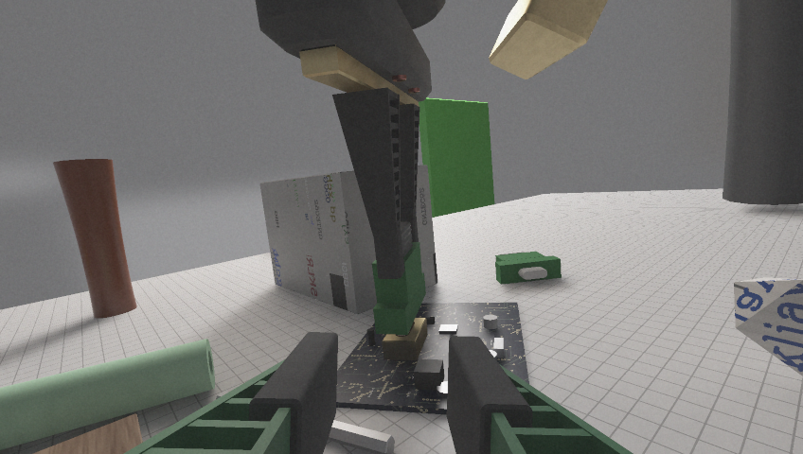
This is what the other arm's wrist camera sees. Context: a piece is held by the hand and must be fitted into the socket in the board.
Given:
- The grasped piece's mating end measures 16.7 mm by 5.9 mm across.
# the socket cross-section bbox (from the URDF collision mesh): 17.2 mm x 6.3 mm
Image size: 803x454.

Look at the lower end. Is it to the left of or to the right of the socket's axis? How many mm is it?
0 mm
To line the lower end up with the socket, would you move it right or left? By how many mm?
0 mm
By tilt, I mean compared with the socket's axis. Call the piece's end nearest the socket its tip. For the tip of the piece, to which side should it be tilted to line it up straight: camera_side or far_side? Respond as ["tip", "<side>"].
["tip", "camera_side"]
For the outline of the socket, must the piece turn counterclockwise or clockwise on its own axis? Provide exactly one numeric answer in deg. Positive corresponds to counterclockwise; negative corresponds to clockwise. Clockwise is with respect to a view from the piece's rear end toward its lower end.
0
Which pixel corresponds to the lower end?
[405, 326]
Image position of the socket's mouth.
[405, 328]
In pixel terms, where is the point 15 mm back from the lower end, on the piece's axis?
[402, 295]
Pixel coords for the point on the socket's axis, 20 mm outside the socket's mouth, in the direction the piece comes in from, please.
[400, 285]
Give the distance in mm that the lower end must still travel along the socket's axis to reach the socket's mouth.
1 mm
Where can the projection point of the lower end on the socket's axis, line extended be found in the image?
[405, 326]
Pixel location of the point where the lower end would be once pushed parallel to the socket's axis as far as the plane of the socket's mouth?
[405, 328]
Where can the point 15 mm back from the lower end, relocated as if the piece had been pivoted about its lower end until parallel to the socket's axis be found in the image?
[401, 294]
